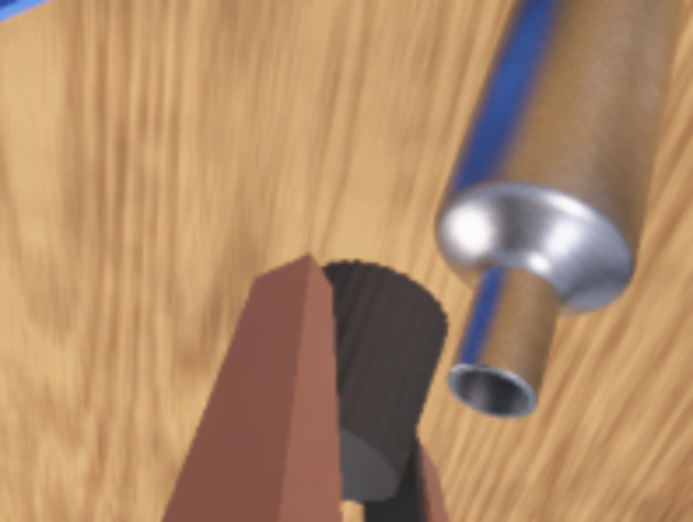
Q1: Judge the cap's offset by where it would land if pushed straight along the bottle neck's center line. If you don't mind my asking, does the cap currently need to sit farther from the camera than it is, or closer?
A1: farther

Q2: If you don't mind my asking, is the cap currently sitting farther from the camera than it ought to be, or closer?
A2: closer

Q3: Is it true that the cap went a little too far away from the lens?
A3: No

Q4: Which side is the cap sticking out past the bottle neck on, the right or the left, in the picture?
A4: left
